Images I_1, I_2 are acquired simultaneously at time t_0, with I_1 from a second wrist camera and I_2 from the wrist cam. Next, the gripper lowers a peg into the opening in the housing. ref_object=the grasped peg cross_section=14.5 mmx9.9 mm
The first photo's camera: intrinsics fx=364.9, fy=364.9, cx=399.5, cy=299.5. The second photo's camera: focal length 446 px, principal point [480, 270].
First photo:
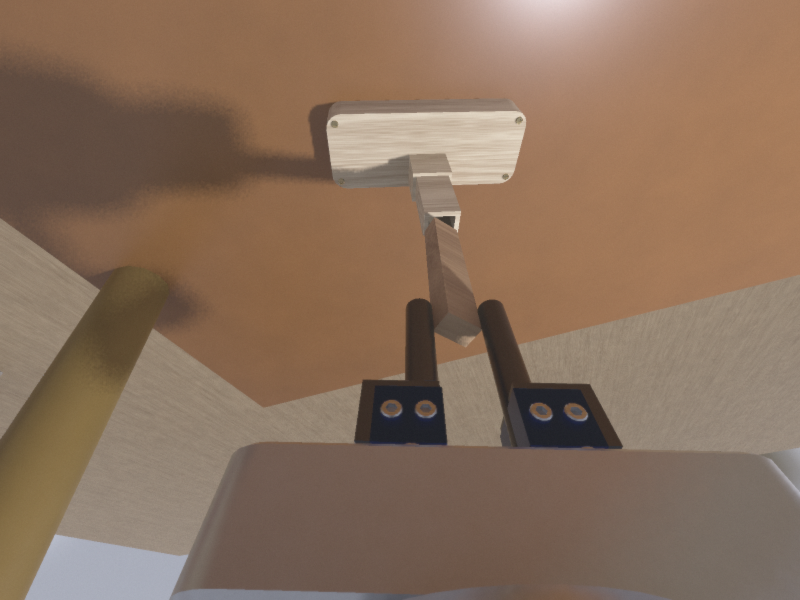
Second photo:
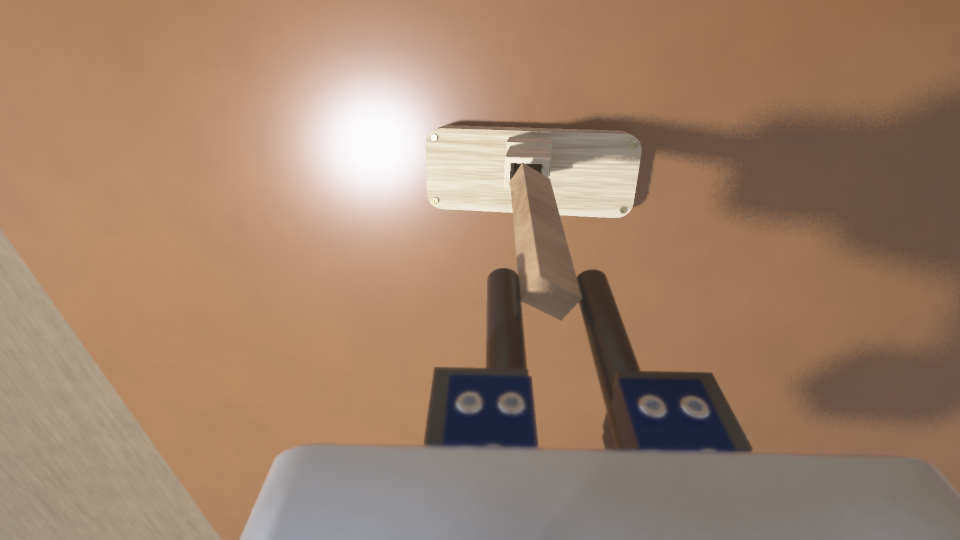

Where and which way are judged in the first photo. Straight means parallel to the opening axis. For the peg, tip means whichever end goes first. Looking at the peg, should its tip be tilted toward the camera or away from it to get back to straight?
toward
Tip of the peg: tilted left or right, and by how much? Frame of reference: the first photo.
Right by 2°
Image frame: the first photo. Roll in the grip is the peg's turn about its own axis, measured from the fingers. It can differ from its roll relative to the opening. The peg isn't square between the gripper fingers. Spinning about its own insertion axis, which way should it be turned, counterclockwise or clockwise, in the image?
counterclockwise
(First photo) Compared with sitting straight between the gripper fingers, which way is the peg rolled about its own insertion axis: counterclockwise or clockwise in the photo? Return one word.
clockwise
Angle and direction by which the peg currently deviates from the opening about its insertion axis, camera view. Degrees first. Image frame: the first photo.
30° clockwise
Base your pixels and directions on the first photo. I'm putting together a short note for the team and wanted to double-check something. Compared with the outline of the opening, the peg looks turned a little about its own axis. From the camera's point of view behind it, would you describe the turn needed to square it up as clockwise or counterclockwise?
Counterclockwise
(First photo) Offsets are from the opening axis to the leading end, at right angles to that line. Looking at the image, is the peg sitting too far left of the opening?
Yes
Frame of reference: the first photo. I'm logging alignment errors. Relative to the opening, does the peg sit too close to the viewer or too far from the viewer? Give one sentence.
It sits too close to the viewer.
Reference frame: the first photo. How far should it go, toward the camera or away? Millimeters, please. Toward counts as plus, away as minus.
-1 mm
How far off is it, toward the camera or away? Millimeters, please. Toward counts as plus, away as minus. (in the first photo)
+1 mm
